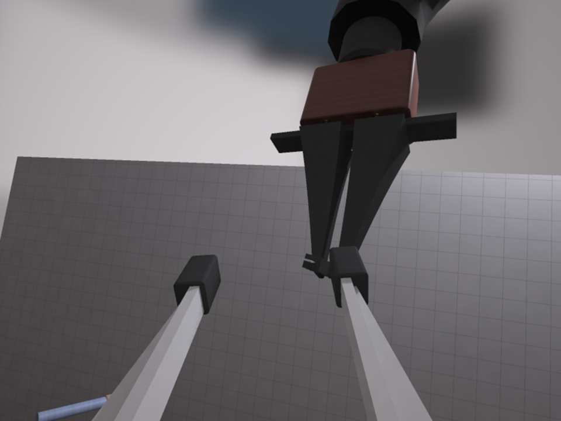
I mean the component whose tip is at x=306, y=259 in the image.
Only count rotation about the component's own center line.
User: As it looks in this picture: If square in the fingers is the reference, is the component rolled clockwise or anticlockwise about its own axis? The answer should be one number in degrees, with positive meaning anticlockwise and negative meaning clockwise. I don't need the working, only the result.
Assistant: -10.1
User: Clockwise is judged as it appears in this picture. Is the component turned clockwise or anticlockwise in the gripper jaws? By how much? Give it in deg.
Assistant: 10.1° clockwise
